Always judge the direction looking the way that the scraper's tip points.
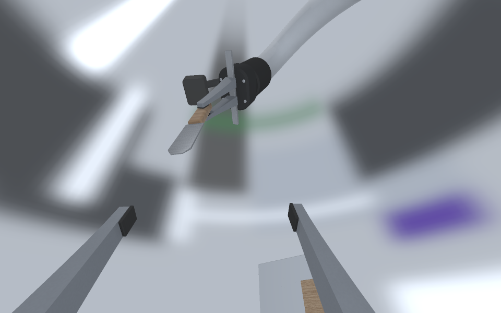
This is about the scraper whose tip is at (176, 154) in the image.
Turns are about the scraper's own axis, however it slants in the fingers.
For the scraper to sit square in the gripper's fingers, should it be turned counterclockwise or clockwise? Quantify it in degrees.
counterclockwise, 4.3 deg
